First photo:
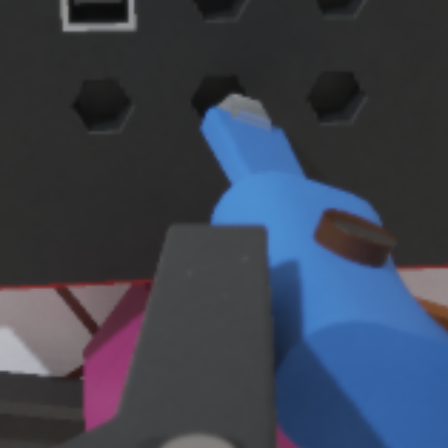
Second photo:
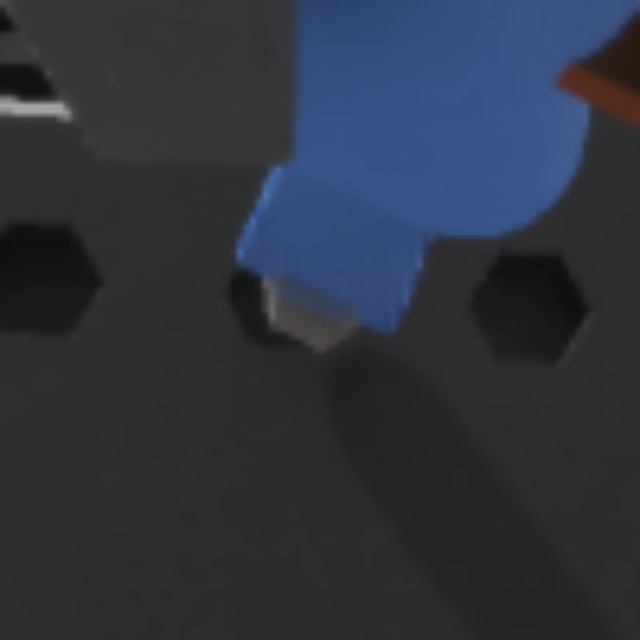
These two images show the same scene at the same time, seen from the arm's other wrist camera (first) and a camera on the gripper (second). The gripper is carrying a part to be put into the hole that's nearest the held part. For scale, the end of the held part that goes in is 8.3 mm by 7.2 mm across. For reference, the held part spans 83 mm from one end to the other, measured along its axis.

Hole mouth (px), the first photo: (221, 102)
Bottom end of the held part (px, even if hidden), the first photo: (235, 117)
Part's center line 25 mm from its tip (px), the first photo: (265, 175)
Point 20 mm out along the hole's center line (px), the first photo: (237, 149)
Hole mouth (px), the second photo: (288, 293)
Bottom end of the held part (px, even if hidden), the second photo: (314, 297)
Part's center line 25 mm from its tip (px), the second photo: (357, 194)
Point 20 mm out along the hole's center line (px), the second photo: (305, 221)
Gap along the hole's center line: 3.9 mm
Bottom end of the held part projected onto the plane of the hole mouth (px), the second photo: (311, 309)
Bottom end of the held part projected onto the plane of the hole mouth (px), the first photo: (232, 108)
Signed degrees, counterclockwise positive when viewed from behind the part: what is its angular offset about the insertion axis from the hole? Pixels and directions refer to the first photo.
-22
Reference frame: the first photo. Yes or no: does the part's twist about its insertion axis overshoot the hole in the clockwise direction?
Yes
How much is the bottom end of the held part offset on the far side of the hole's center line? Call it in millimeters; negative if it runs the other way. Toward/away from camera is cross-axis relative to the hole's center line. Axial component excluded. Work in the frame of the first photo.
1.5
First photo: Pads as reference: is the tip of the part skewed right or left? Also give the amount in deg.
9° left
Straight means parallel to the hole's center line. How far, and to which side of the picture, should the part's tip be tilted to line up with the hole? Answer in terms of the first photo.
3° to the right
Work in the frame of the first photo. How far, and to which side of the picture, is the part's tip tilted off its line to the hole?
3° to the left
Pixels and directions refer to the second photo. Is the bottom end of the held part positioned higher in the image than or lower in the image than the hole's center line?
Lower
